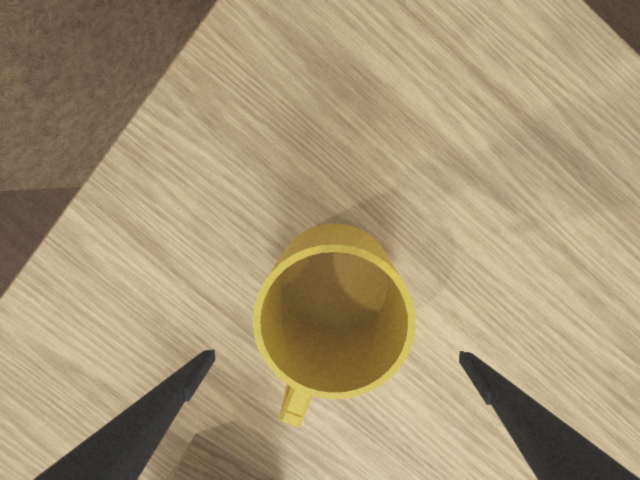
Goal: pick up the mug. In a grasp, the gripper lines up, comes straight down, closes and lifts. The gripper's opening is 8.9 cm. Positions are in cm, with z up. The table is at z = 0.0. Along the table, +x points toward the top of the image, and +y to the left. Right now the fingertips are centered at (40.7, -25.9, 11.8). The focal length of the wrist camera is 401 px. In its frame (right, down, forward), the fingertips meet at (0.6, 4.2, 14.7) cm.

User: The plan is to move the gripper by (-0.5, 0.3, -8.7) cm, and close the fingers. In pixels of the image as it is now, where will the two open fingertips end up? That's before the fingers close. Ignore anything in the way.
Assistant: (254, 294) and (407, 295)

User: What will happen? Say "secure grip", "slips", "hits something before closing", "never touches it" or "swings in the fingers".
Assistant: secure grip

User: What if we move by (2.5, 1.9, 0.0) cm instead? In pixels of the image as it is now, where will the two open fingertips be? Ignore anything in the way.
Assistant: (160, 289) and (408, 290)

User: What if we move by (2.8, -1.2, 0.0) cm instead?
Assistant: (245, 280) and (498, 280)

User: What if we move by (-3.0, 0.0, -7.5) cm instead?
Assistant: (256, 344) and (415, 345)

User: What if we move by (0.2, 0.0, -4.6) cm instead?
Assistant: (243, 308) and (429, 308)

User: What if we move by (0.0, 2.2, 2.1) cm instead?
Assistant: (128, 382) and (407, 385)

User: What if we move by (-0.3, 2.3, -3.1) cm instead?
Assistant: (184, 328) and (384, 329)

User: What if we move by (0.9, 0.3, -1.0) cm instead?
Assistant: (214, 320) and (444, 321)

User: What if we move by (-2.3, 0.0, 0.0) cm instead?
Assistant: (218, 411) and (455, 414)
